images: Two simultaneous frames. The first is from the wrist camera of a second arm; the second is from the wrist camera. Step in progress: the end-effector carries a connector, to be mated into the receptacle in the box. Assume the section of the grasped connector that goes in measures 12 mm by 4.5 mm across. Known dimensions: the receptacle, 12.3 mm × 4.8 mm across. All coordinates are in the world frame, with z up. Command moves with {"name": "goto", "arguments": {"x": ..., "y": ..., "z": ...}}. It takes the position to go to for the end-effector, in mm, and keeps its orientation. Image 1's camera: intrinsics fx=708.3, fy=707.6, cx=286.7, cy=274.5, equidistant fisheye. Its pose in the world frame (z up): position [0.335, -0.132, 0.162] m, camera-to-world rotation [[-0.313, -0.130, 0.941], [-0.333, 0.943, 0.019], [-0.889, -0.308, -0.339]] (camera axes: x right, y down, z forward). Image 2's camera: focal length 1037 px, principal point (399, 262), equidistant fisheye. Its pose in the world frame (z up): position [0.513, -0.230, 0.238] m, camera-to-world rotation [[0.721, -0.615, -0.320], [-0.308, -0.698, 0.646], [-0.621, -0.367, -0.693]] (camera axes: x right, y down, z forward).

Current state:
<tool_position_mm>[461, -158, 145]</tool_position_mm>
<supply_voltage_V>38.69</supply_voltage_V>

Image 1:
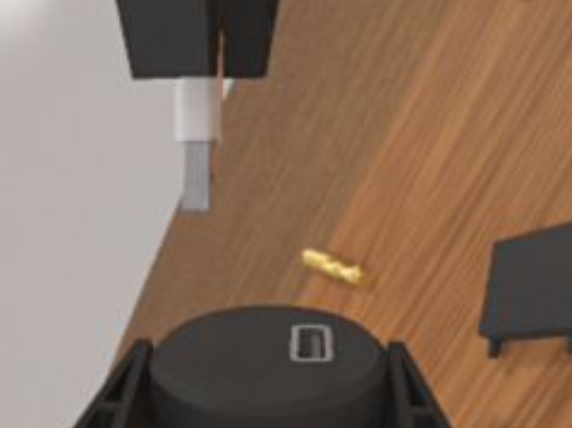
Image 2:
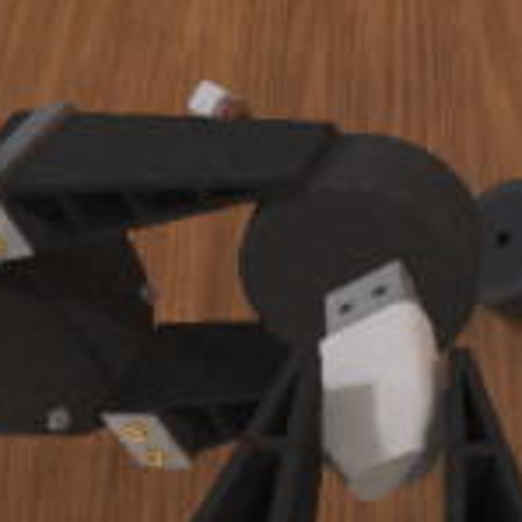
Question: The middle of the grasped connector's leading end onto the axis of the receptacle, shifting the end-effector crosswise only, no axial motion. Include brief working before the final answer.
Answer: Now at [461, -158, 145]
Move by [-16, -3, -16]
x: 461 - 16 = 445
y: -158 - 3 = -161
z: 145 - 16 = 129
Final answer: {"name": "goto", "arguments": {"x": 445, "y": -161, "z": 129}}
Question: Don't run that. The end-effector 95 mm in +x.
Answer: {"name": "goto", "arguments": {"x": 556, "y": -158, "z": 145}}
